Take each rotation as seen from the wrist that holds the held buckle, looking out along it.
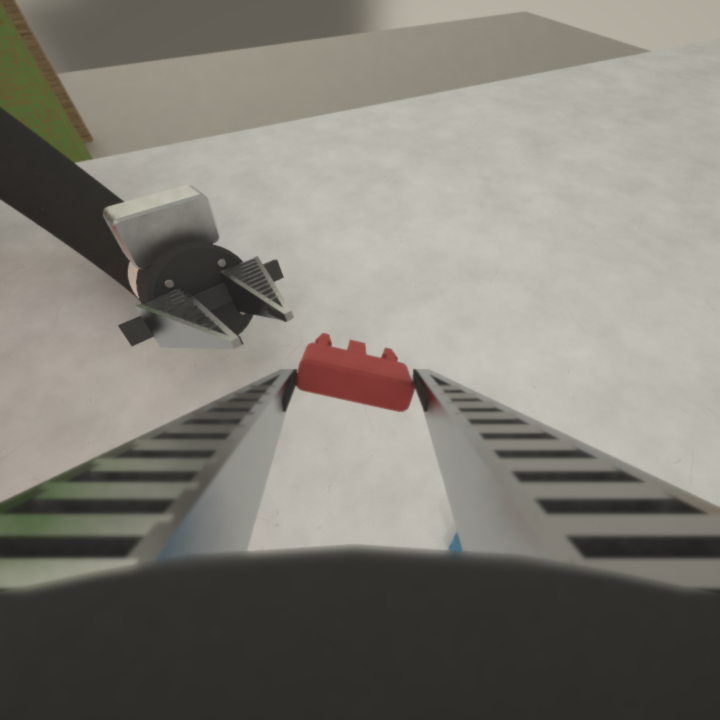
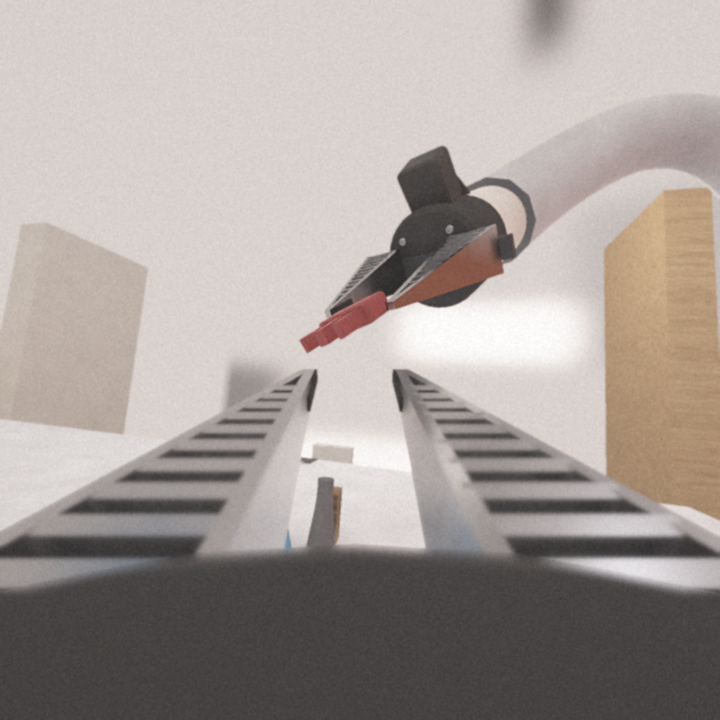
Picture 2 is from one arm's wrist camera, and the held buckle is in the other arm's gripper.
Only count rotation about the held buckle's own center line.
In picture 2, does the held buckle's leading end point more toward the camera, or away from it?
toward

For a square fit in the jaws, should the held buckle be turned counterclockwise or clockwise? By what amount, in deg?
14° counterclockwise

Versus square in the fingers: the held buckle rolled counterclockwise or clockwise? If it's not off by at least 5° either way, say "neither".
clockwise
